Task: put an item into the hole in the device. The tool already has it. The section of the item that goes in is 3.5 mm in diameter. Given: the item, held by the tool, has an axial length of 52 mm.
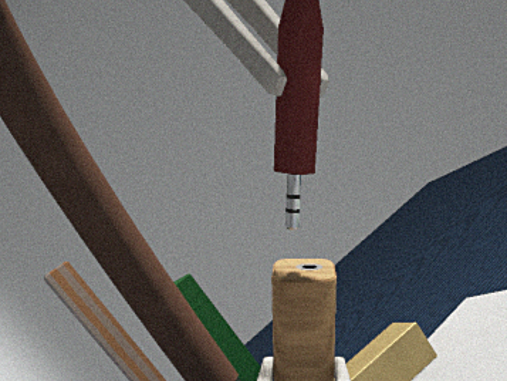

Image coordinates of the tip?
(291, 228)
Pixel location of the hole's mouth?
(309, 266)
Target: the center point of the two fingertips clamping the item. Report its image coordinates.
(302, 87)
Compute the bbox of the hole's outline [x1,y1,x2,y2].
[301, 265, 317, 269]
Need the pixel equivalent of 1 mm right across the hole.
3.8
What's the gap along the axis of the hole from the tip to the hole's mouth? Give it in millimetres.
10.3 mm
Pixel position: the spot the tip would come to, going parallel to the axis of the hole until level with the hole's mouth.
(292, 268)
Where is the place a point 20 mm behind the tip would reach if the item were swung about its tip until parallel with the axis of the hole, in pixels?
(291, 145)
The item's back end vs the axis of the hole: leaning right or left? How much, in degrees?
right, 3 deg
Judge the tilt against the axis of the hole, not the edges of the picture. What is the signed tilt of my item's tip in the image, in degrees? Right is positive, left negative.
-3°
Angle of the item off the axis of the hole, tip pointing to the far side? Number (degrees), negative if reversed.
0
